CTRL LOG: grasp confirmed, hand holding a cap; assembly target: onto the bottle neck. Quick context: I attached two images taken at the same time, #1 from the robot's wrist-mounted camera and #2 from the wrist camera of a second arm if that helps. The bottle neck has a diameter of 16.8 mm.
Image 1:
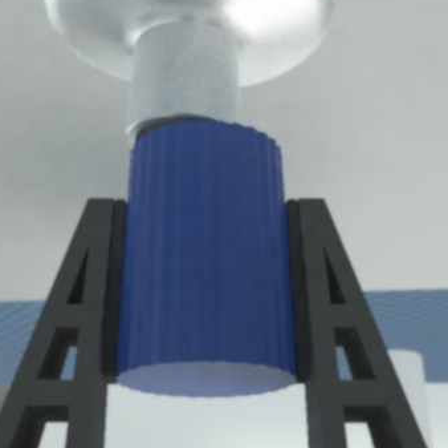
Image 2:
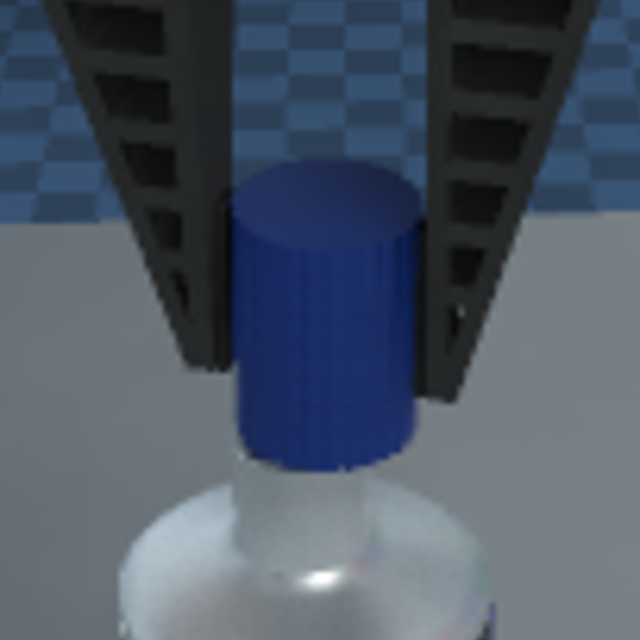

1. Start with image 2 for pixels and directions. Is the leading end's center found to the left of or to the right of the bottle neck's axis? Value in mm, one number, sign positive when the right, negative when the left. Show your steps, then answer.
Leading end at (326, 420), bottle neck at (297, 430)
Gap along the axis ≈ 2.0 mm
Pushed straight on, it lands at (326, 434)
Its miss has a component of 28.8 px to the right
Scale that way ≈ 8.26 px/mm
Offset = 28.8 / 8.26 = 3.5 mm
So: 3.5
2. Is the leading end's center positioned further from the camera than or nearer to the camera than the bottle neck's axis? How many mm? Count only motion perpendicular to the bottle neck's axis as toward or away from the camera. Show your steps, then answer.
Image 2: leading end at (326, 420), bottle neck at (297, 430)
Image 1: leading end at (206, 156), bottle neck at (181, 142)
Let g be the gap along the axis, d the offset away from image 2's camera, and s the offset to the right in image 2
s ≈ 3.5 mm
In image 2 it looks 1.0 mm out along the axis: 0.83 g + 0.56 d = 1.0
In image 1 it looks 1.9 mm out along the axis: 0.9 g - 0.42 d - 0.13 s = 1.9
Solving: g = 2.0 mm, d = -1.2 mm
So: 1.2 mm nearer
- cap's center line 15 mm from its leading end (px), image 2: (327, 314)
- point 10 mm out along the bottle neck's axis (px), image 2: (294, 360)
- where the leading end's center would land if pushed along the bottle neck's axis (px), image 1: (206, 143)
